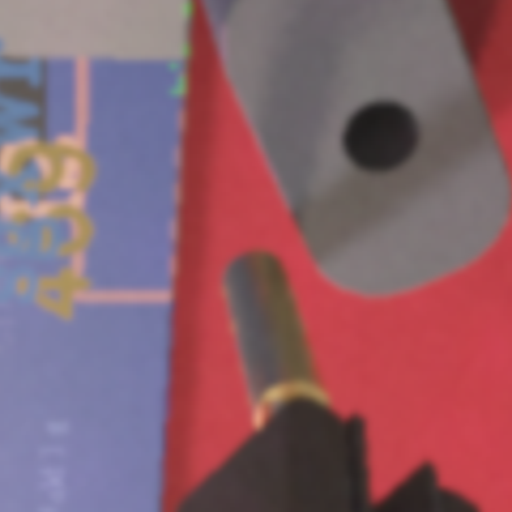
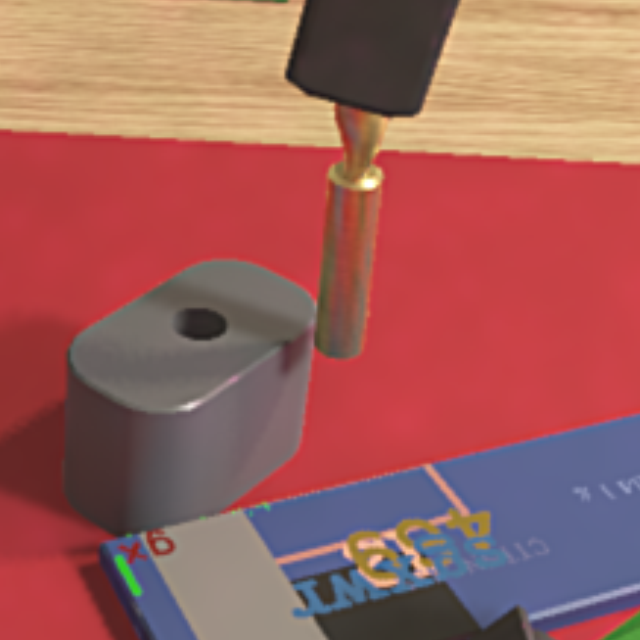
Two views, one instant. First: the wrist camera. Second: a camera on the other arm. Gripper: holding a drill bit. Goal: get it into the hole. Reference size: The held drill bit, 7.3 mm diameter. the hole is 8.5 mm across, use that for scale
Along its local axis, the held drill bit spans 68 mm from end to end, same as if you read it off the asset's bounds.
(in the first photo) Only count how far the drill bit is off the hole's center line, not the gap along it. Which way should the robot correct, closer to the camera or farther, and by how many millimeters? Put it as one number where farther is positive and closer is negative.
-10.5 mm
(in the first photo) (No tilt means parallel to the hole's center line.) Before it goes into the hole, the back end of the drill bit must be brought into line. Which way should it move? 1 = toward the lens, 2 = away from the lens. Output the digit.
2
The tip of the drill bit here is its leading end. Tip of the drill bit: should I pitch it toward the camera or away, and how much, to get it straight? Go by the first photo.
Toward, 3.3°
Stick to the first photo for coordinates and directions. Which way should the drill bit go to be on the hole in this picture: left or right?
right
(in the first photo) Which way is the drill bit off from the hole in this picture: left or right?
left
